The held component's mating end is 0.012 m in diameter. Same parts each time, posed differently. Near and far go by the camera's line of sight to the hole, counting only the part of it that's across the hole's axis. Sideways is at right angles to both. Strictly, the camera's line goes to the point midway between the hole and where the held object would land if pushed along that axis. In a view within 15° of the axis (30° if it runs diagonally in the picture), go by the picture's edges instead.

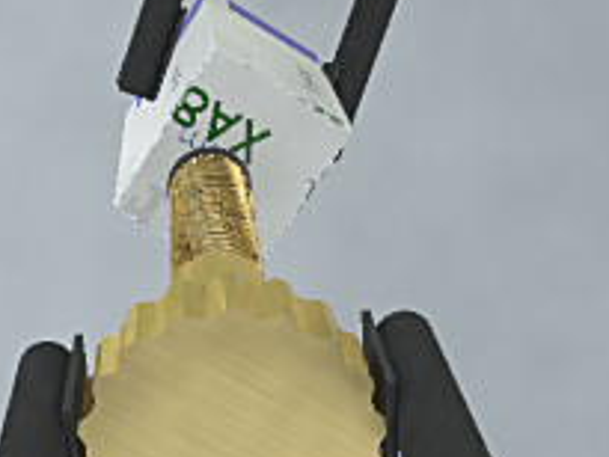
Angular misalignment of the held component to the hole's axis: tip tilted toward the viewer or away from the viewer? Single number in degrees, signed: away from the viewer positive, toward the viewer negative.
0
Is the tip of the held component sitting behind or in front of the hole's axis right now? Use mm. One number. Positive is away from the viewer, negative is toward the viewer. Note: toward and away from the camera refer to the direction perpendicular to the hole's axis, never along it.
0.0
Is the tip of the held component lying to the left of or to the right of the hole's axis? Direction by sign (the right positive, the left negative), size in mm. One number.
0.0
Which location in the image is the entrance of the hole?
(209, 187)
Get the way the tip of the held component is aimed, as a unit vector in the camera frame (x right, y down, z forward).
[0.03, -0.40, 0.92]
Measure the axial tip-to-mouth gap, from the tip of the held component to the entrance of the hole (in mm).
1.4 mm

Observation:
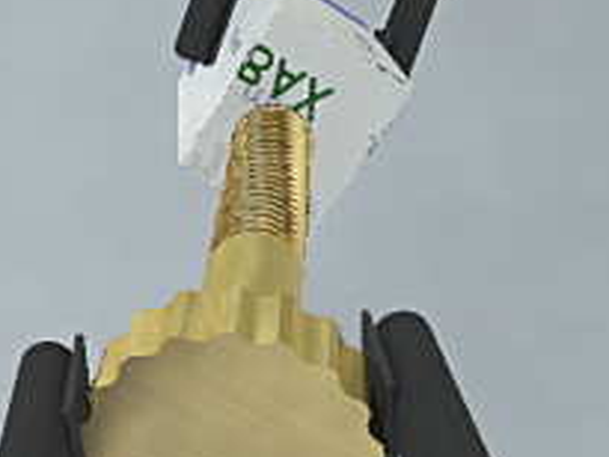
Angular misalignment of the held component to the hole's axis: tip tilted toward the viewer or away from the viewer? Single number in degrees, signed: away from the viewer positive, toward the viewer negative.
-5
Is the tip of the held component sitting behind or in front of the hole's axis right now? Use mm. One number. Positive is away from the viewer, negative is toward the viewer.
-3.2
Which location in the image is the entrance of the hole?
(272, 145)
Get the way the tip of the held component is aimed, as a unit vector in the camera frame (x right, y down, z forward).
[0.15, -0.50, 0.85]
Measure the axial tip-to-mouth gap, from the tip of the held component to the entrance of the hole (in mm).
9.3 mm

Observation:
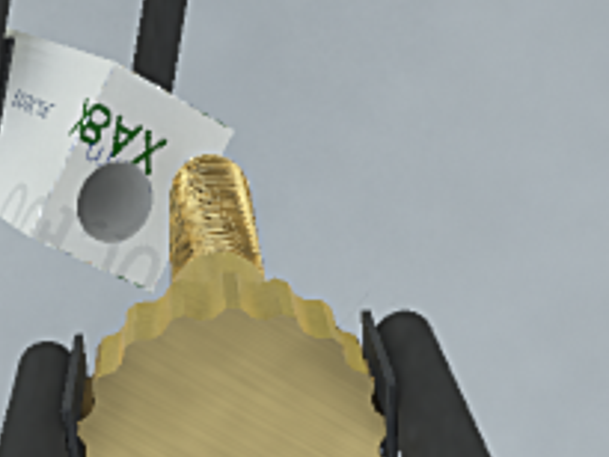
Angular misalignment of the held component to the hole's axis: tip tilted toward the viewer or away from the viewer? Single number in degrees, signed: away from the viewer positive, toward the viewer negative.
23
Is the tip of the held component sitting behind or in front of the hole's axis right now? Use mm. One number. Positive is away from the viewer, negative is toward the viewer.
8.5
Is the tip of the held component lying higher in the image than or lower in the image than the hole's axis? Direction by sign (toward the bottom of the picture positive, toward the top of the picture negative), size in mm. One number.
-7.9
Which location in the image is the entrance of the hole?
(115, 202)
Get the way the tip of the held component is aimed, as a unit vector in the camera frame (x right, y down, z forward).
[0.03, -0.40, 0.92]
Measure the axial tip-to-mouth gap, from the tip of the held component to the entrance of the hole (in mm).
9.0 mm

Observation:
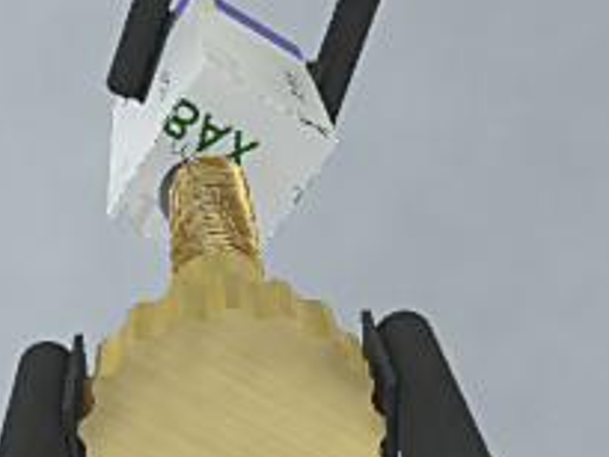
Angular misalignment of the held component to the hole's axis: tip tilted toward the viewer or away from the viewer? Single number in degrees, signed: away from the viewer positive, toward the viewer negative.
4
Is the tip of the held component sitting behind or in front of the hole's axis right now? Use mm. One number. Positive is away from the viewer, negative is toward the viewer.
-3.3
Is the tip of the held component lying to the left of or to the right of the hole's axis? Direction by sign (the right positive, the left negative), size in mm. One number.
1.6
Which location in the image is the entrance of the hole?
(199, 196)
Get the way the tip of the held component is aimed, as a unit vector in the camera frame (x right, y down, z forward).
[0.03, -0.40, 0.92]
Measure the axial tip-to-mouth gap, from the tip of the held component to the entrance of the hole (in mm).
6.6 mm

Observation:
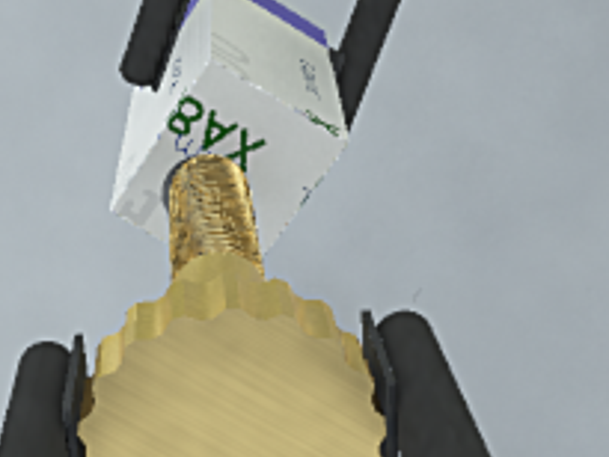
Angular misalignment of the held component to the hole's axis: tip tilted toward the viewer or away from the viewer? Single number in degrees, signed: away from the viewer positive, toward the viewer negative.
6
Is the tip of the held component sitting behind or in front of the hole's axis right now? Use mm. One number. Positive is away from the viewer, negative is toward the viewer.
-1.3
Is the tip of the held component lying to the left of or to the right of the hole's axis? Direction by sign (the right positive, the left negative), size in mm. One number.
0.8
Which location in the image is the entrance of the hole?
(204, 194)
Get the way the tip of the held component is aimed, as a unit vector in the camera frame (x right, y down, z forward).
[0.03, -0.40, 0.92]
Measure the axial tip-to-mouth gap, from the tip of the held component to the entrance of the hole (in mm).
1.6 mm

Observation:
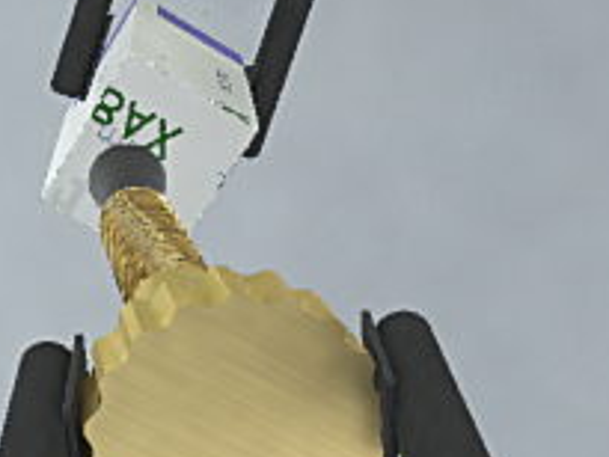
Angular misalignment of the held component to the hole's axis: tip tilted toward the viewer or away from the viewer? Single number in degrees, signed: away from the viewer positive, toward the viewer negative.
5
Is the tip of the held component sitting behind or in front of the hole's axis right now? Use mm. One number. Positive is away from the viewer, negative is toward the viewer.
1.0
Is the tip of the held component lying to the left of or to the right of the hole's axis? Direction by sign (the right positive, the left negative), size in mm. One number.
2.0
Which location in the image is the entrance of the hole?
(127, 181)
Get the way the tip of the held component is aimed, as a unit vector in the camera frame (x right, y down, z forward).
[-0.12, -0.32, 0.94]
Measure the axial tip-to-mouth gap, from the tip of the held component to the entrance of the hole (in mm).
17.0 mm
